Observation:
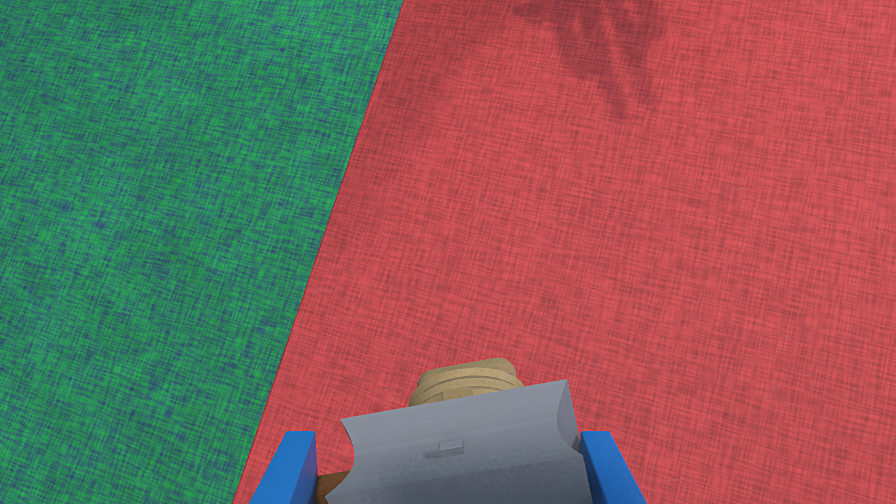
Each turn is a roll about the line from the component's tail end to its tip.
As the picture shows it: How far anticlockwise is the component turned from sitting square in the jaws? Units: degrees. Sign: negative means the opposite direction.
+14
